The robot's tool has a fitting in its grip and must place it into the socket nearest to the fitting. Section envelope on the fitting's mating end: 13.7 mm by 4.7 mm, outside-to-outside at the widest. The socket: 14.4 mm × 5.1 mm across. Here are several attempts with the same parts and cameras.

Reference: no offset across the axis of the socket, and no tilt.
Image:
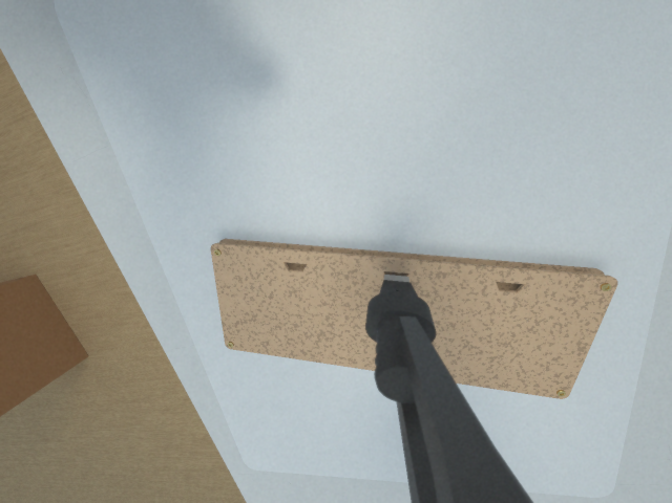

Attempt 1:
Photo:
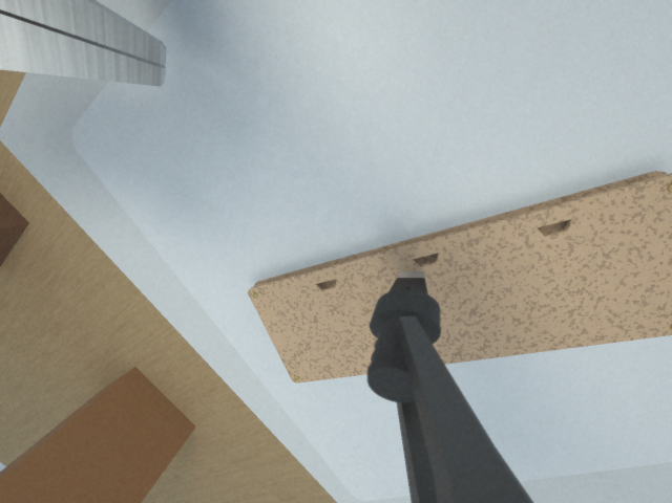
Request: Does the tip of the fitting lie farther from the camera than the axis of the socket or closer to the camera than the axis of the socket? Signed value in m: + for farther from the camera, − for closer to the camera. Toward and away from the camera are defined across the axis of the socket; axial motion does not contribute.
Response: +0.0061
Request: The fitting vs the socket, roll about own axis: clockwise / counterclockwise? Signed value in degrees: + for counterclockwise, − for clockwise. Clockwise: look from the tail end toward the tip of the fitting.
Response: -11
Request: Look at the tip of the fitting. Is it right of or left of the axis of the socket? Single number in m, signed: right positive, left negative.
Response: -0.0090
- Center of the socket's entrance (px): [426, 260]
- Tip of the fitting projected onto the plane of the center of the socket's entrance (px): [412, 273]

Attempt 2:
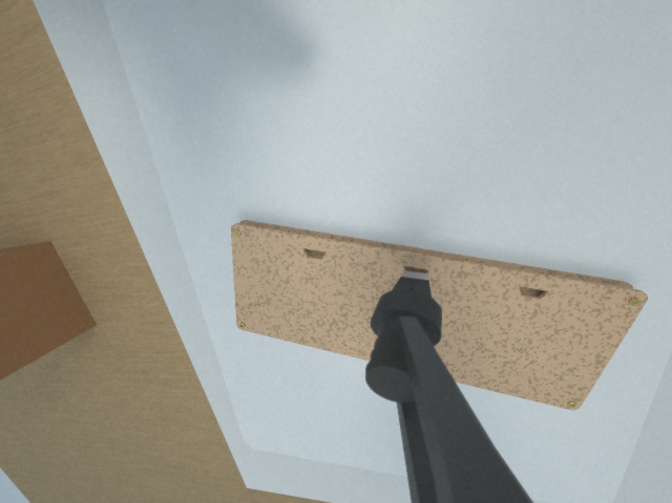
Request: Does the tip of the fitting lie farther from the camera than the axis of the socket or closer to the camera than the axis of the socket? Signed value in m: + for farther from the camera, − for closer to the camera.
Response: -0.0001
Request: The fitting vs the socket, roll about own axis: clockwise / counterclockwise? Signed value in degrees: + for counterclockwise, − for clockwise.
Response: +7
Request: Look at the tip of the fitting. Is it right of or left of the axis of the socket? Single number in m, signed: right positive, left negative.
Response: 0.0000
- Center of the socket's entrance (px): [415, 272]
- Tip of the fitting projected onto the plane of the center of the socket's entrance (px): [415, 272]

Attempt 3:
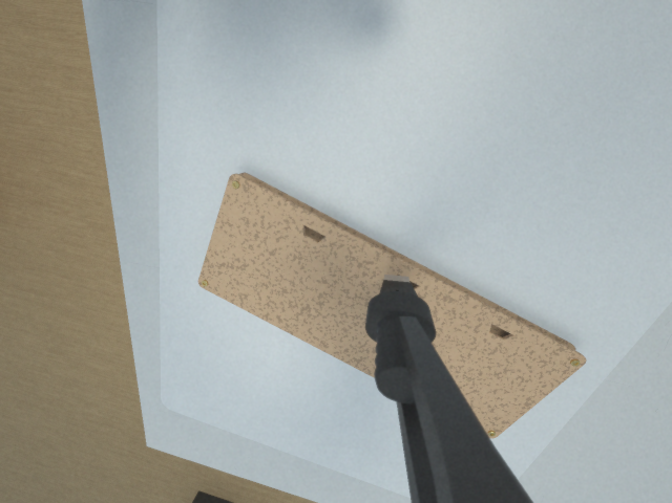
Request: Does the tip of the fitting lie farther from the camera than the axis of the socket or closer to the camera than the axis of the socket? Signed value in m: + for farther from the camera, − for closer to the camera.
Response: -0.0042
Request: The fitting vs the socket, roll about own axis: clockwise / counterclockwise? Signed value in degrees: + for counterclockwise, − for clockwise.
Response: +25
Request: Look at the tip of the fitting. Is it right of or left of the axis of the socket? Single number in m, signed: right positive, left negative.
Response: -0.0055
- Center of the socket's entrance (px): [406, 284]
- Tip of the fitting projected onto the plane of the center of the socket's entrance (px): [395, 278]

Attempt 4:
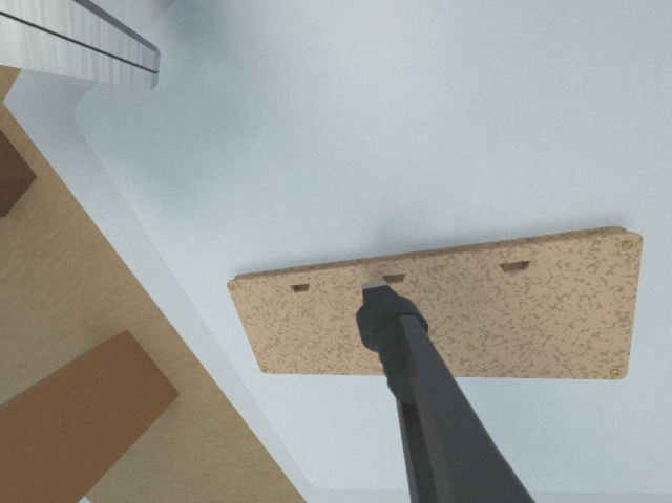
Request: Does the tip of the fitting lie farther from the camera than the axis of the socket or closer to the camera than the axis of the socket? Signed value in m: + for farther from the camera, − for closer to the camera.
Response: +0.0047
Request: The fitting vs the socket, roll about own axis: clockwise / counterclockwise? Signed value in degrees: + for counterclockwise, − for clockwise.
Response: -4
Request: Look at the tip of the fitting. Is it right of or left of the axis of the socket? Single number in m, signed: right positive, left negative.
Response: -0.0112
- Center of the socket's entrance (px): [394, 279]
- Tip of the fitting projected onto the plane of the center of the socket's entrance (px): [373, 281]

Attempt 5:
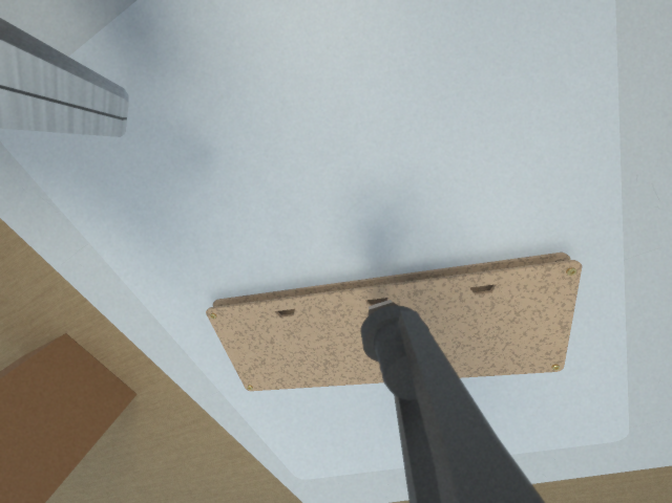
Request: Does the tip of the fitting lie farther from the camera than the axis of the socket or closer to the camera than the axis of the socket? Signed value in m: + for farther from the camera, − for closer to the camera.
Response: -0.0024
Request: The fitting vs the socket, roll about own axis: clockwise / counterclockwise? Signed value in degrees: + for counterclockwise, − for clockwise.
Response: +7
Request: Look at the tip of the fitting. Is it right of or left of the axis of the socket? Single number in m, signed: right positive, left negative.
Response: +0.0014
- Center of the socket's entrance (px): [377, 302]
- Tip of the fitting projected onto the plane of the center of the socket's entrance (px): [379, 299]

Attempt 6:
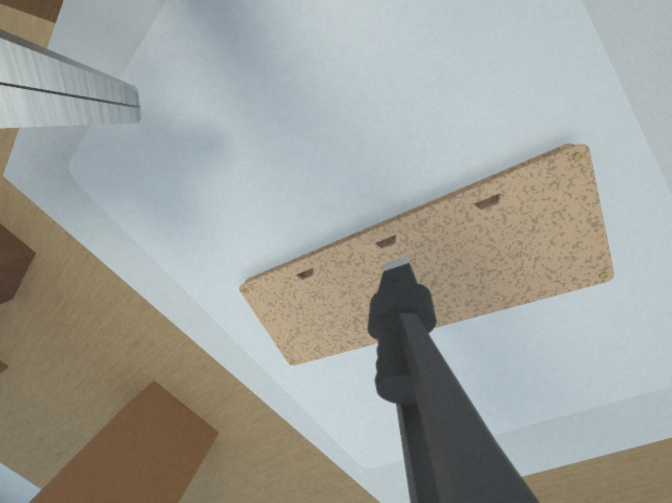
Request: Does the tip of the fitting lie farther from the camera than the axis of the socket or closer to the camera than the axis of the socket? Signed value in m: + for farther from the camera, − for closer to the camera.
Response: +0.0034
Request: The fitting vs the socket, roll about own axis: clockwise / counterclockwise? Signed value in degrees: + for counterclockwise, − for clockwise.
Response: 0
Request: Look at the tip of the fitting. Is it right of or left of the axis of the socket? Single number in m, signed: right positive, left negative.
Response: +0.0060
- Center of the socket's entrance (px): [386, 242]
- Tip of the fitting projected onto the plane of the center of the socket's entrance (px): [396, 247]

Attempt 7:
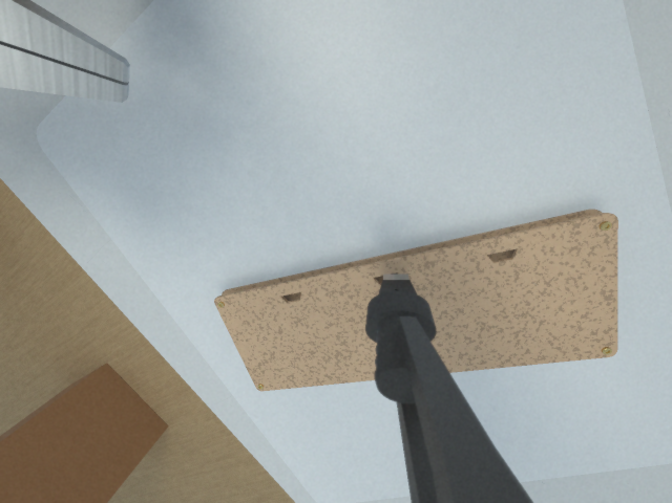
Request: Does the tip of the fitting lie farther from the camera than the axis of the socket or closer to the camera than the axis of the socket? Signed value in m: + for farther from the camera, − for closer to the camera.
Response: -0.0011
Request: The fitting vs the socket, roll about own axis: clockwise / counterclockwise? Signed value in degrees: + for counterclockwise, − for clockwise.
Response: -13
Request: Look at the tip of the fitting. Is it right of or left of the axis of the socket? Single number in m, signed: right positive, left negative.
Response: +0.0052
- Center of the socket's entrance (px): [386, 279]
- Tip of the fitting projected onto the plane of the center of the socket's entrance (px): [395, 277]
